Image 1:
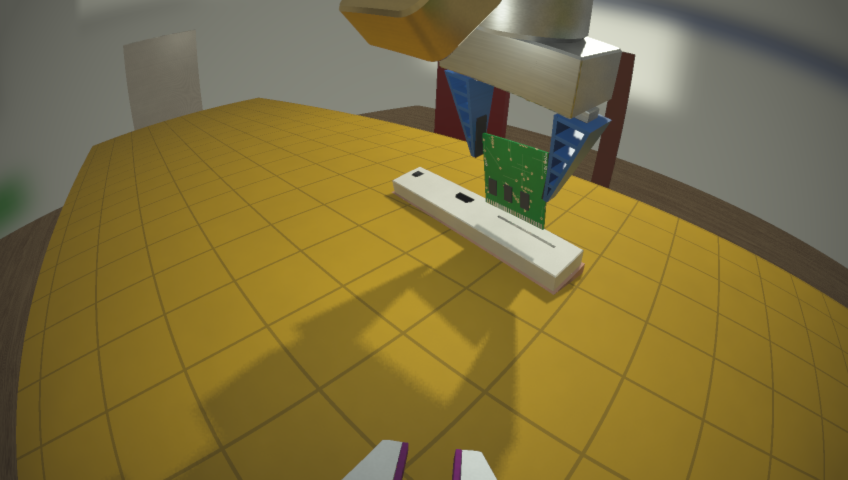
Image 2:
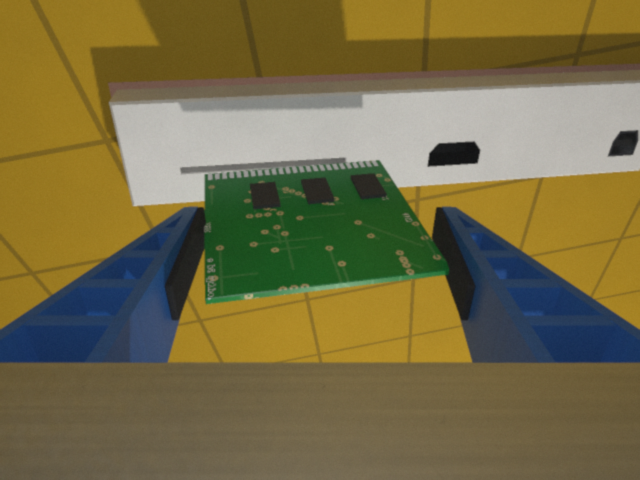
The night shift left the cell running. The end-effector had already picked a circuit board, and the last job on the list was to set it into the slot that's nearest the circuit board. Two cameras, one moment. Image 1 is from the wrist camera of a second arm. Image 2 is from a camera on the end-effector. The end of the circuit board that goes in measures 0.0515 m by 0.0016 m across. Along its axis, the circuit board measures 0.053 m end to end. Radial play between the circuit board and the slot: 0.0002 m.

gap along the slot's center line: 12 mm
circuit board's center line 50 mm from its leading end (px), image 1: (513, 146)
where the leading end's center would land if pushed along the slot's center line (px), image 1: (513, 228)
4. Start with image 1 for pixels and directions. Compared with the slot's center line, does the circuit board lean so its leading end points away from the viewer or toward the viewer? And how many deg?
toward, 3°
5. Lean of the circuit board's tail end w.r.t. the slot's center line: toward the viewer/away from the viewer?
away
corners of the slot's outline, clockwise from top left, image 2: (180, 167), (345, 157), (344, 163), (181, 173)
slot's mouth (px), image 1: (525, 230)
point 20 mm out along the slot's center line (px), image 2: (269, 194)
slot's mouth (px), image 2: (265, 165)
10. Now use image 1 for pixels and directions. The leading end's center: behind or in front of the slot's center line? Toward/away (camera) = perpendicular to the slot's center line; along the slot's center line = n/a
behind
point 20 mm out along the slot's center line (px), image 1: (526, 207)
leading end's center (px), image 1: (513, 214)
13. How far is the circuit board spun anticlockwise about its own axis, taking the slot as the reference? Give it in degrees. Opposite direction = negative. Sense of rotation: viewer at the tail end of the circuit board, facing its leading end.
0
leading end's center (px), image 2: (294, 168)
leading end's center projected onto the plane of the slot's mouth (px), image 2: (290, 153)
